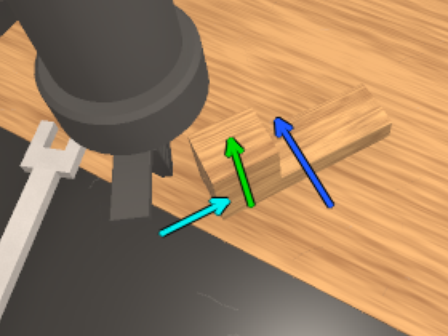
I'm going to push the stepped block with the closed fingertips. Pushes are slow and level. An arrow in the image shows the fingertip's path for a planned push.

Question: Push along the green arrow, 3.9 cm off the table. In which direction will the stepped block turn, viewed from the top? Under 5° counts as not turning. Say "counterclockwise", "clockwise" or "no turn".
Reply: clockwise
